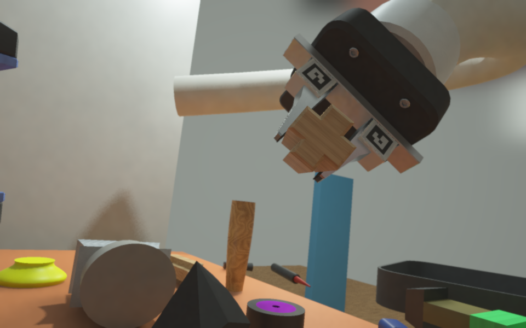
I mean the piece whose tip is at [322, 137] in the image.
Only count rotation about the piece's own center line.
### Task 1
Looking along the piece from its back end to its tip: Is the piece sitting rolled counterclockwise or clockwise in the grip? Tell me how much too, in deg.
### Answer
5 degrees clockwise
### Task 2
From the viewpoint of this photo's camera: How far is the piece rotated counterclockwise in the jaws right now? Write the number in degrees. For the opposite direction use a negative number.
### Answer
5
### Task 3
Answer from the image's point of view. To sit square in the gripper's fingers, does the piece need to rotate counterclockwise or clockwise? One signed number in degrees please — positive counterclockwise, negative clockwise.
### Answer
-5
